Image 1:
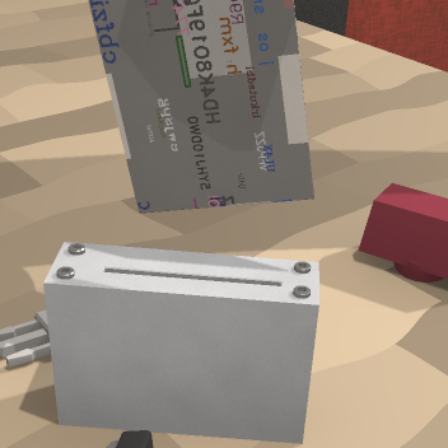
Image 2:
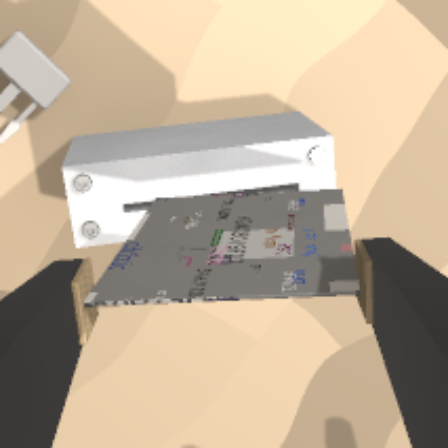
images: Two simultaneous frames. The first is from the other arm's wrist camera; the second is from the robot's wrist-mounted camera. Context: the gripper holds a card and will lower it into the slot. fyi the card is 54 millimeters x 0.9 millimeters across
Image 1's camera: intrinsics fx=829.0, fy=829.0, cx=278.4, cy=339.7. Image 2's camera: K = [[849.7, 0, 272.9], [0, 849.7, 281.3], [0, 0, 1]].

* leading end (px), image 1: [225, 205]
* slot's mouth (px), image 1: [192, 276]
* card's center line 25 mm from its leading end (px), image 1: [212, 126]
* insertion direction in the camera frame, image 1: [-0.07, 0.81, 0.58]
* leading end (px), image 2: [248, 194]
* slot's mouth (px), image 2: [211, 198]
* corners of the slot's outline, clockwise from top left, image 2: [122, 205], [298, 183], [298, 191], [123, 212]
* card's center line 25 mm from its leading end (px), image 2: [242, 217]
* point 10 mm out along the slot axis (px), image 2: [214, 205]
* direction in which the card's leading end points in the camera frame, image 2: [0.04, -0.33, 0.94]
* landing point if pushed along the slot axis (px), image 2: [239, 178]
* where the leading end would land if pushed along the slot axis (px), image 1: [223, 270]
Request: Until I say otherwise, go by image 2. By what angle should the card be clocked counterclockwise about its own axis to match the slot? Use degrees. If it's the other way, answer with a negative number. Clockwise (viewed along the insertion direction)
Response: 2
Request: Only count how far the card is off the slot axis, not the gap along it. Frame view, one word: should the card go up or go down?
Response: down
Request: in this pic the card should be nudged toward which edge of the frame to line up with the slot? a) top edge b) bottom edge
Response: b
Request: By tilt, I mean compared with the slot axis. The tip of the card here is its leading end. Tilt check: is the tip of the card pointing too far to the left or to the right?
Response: right
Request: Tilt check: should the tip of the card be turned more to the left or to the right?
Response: left
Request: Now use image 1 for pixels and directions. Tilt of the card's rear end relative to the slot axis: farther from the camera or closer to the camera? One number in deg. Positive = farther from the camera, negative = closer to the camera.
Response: 2
